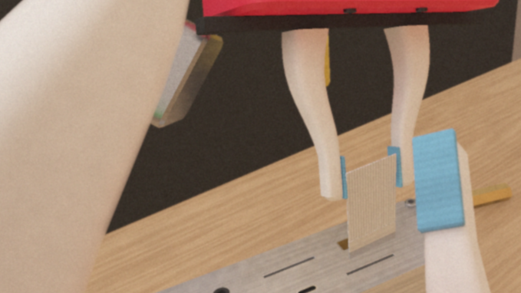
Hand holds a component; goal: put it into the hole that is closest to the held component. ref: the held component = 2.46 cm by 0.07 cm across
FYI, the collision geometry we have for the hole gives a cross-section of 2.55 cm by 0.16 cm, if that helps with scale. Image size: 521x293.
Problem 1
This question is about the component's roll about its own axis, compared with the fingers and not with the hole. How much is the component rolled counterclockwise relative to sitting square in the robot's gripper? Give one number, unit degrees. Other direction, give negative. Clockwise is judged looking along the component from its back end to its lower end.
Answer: 1.0
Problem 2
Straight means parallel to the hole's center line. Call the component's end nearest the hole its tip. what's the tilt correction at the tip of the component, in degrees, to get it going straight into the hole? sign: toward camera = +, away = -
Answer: +4.9°
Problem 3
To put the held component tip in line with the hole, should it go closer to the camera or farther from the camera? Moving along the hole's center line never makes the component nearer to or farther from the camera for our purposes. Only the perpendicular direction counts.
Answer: Farther
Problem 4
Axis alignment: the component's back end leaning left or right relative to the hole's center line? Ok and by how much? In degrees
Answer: 0.3 deg left
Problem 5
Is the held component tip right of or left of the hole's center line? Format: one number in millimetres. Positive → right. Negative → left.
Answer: 1
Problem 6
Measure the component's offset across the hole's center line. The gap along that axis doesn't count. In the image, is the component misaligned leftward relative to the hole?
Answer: No
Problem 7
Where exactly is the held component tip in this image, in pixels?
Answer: (372, 247)
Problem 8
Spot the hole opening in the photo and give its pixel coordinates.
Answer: (370, 263)
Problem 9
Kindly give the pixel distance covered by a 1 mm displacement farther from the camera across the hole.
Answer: 1.5
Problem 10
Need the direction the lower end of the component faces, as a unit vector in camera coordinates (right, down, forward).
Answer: [0.03, 0.87, 0.50]
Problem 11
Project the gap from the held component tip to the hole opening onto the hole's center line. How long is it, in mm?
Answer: 11 mm
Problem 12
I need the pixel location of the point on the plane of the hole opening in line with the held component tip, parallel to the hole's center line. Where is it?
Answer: (372, 266)
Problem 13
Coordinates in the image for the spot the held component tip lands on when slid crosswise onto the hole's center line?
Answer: (370, 245)
